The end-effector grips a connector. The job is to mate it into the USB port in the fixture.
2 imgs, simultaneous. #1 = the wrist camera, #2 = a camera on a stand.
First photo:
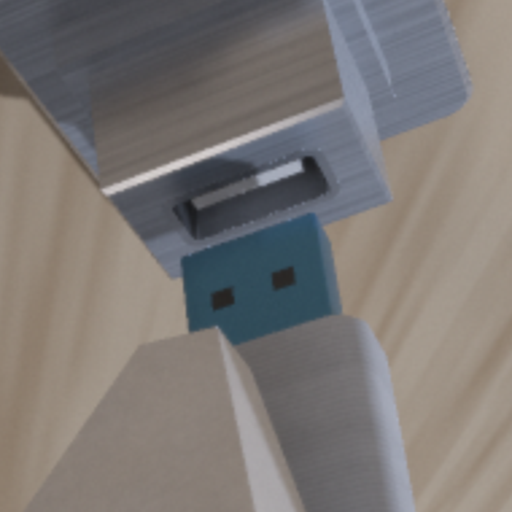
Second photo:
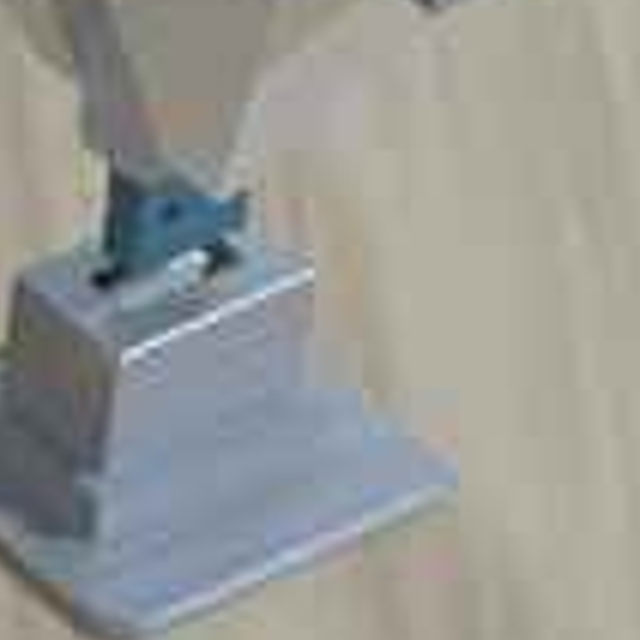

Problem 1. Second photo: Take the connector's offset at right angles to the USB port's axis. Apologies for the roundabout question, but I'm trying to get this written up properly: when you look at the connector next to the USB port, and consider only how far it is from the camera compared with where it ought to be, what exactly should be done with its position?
Move it farther from the camera
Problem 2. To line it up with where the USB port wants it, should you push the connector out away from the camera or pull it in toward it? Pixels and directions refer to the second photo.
Push out
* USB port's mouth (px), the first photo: x=251, y=199
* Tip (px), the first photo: x=255, y=248
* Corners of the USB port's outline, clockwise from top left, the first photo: x=169, y=206, x=312, y=153, x=332, y=191, x=195, y=241
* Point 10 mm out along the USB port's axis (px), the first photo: x=268, y=295
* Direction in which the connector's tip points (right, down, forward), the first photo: [-0.12, -0.89, 0.45]
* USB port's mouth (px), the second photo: x=165, y=269
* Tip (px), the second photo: x=173, y=241
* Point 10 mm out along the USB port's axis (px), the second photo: x=179, y=175
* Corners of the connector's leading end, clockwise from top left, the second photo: x=98, y=253, x=211, y=201, x=247, y=228, x=134, y=281
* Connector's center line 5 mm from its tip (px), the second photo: x=178, y=193
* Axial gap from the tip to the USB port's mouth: 4 mm
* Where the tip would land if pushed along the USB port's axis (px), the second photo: x=167, y=279
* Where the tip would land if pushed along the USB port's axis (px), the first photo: x=248, y=209
